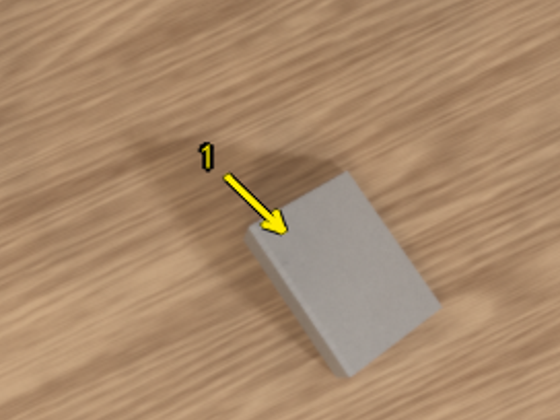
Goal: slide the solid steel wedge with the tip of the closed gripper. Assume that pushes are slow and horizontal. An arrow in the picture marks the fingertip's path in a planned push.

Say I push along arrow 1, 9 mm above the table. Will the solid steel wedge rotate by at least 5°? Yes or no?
No
